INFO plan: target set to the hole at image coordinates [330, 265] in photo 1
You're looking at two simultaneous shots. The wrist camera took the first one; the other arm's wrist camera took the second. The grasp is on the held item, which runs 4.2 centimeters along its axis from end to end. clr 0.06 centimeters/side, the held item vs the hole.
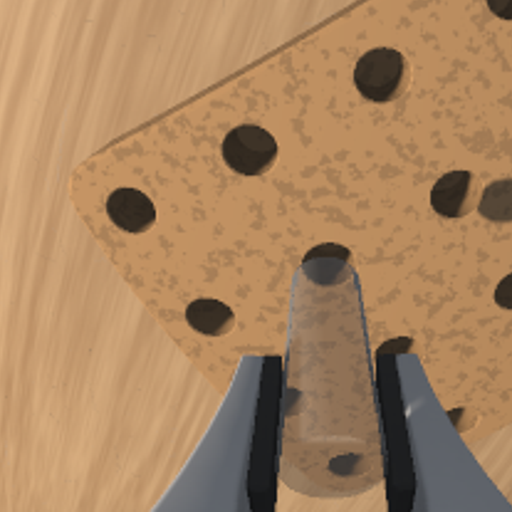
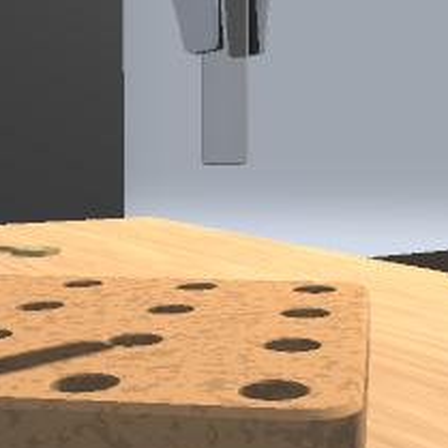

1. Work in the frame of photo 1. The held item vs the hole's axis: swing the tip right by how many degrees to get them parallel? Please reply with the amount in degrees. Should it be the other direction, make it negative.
1
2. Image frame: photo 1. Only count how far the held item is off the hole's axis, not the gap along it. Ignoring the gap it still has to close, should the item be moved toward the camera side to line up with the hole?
No
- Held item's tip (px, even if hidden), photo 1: (325, 282)
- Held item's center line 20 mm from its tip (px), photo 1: (327, 351)
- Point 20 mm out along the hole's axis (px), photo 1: (330, 311)
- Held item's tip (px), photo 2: (224, 164)
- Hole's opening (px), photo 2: (168, 309)
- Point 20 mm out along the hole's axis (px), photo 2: (168, 229)
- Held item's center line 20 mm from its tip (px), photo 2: (224, 79)
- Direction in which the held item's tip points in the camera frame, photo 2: [-0.01, 1.00, 0.08]
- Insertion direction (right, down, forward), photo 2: [0.00, 1.00, 0.06]
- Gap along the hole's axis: 36.8 mm
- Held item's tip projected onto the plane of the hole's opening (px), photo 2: (224, 317)
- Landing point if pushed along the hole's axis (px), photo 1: (325, 200)
